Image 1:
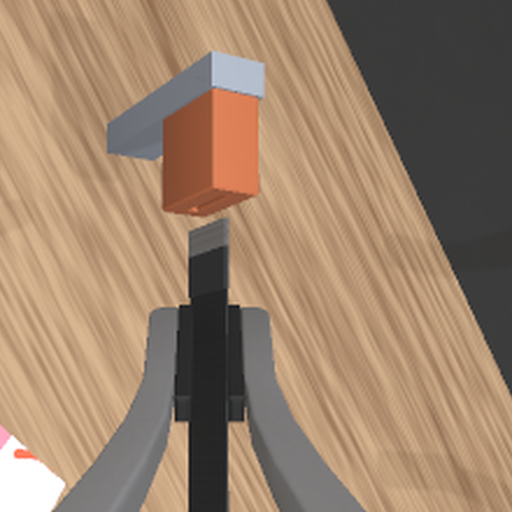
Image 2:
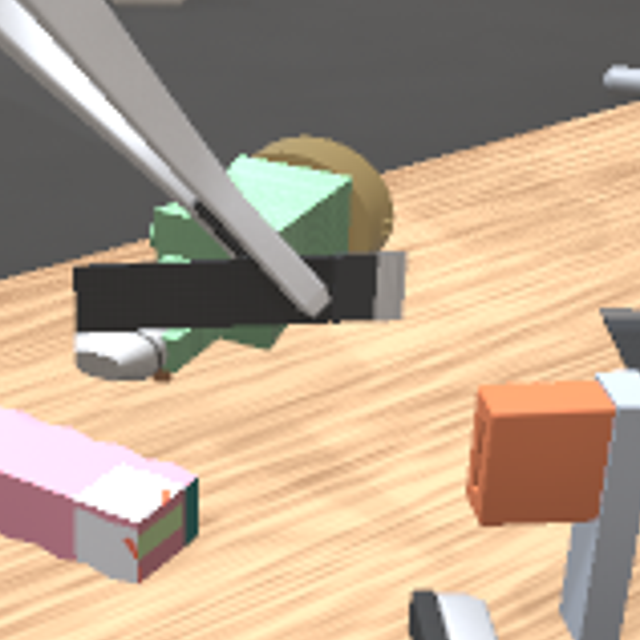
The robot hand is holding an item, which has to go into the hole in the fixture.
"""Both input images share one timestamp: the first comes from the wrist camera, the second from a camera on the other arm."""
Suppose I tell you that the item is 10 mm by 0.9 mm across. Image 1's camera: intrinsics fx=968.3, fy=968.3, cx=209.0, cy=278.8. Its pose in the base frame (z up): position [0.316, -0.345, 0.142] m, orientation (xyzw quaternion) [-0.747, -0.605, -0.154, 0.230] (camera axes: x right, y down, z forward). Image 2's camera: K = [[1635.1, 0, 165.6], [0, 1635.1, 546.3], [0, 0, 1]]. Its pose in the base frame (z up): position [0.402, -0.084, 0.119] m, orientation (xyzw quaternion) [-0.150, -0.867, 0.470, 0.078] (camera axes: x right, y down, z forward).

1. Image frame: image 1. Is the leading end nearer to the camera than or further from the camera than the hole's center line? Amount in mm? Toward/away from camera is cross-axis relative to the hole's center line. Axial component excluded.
Nearer, 24 mm
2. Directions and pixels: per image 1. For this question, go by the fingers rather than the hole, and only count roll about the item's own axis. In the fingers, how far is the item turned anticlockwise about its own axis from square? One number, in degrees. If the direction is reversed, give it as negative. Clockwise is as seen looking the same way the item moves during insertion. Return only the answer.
-31
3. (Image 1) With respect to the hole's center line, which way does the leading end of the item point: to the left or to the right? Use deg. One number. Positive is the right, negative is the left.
0
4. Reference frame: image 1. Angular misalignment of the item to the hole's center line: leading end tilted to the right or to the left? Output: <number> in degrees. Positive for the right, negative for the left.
0
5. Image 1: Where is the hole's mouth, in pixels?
[208, 203]
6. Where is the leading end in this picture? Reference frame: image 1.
[208, 224]
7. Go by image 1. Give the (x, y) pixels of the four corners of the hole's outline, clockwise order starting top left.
[189, 210], [221, 196], [228, 197], [197, 211]
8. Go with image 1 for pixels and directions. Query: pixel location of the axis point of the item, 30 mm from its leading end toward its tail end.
[208, 436]
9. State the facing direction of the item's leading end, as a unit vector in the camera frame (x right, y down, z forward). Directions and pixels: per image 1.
[0.00, -0.98, 0.18]
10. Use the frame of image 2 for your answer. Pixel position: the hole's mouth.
[478, 456]
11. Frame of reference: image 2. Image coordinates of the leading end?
[404, 286]
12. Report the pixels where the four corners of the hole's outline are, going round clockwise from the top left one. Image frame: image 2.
[480, 420], [483, 425], [475, 491], [473, 486]
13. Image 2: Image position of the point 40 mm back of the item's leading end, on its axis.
[114, 298]
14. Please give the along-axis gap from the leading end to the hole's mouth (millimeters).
9 mm
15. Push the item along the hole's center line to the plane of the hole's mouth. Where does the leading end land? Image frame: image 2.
[472, 283]
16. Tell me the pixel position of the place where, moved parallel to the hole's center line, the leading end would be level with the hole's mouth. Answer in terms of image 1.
[208, 161]
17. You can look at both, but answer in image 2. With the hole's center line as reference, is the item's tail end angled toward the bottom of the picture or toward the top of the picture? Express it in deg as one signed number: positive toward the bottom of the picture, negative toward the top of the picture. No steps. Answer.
0
